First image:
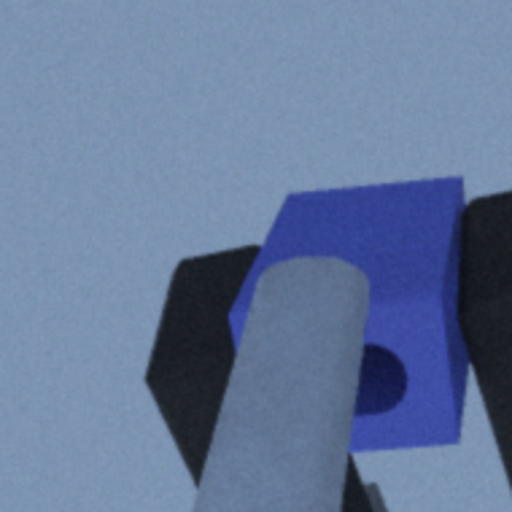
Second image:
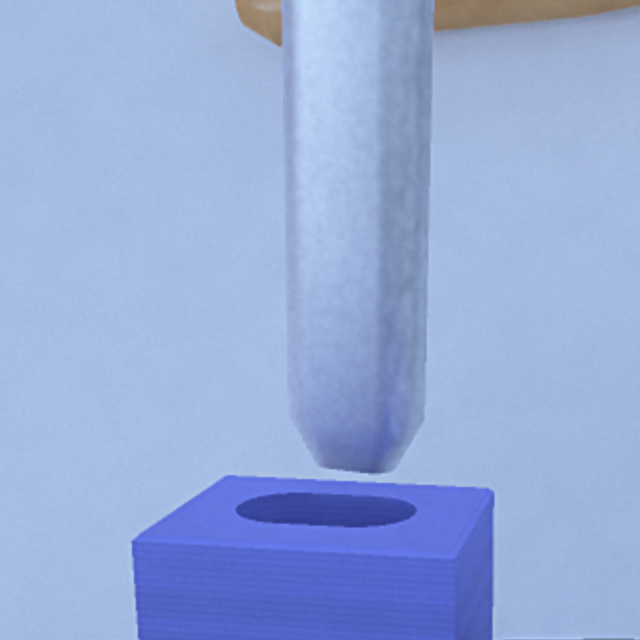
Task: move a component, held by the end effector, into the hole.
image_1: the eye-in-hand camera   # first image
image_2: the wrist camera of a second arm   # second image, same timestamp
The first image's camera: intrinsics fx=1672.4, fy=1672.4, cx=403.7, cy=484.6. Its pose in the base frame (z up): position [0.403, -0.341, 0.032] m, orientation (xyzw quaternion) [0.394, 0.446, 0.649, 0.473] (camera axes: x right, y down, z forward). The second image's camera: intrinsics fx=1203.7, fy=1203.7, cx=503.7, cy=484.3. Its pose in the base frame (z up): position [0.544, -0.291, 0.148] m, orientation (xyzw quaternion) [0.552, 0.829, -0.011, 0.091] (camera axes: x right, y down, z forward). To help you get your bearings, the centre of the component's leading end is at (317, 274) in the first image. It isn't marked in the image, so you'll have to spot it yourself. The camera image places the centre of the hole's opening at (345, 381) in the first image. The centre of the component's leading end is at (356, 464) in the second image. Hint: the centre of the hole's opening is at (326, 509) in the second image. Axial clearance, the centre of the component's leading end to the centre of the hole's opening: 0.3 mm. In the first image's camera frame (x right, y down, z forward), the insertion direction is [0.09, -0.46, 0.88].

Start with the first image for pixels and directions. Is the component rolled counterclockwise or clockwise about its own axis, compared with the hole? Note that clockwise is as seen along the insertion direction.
clockwise
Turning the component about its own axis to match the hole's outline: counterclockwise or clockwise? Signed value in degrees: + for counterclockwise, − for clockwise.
6.2
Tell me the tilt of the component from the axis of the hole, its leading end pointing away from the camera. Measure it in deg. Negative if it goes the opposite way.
-2.1
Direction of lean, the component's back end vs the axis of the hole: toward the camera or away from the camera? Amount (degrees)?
2.1° away
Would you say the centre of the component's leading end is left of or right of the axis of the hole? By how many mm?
6 mm left
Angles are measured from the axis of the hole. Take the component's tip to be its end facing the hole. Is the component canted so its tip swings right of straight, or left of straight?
Left
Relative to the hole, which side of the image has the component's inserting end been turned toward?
Left
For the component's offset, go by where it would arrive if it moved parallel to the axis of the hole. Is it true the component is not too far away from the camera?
Yes
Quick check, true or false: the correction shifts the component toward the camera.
False
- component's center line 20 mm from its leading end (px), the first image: (297, 367)
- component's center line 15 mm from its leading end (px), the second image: (356, 270)
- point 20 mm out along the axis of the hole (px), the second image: (318, 208)
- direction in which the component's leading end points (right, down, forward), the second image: [-0.04, 0.95, 0.32]
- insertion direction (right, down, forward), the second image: [-0.01, 0.97, 0.26]
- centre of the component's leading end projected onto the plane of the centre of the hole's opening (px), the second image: (356, 468)
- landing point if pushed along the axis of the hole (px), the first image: (317, 273)
